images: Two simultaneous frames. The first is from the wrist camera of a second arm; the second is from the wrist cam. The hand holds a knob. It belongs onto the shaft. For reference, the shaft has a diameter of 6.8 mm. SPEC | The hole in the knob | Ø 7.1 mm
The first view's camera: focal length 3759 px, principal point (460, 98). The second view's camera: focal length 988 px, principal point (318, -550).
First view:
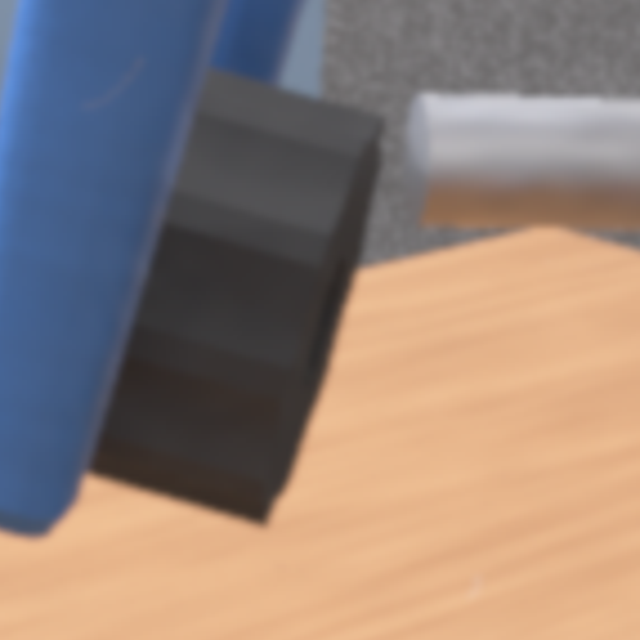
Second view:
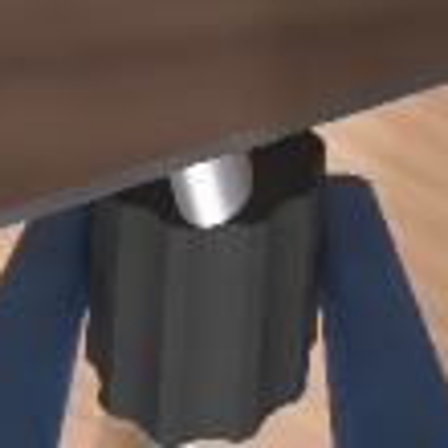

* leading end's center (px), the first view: (325, 321)
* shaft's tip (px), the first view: (417, 160)
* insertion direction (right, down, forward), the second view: [-0.23, -0.96, -0.15]
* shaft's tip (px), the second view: (215, 189)
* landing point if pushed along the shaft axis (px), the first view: (402, 322)
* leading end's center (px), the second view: (213, 148)
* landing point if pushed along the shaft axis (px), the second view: (202, 112)
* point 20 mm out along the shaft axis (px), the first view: (29, 151)
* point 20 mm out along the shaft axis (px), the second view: (270, 373)
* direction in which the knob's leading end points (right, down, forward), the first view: [0.96, 0.27, -0.07]

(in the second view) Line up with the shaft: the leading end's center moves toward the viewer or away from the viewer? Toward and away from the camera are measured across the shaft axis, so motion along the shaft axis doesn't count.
toward
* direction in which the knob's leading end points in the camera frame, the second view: [0.05, -1.00, 0.06]

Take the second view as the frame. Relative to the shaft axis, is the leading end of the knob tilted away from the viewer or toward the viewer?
away
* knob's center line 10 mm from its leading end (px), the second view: (207, 255)

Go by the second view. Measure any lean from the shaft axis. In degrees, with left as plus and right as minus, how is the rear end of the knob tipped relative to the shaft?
+20°

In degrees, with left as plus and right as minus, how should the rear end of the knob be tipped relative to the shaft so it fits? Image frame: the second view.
-20°
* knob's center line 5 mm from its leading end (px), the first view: (233, 295)
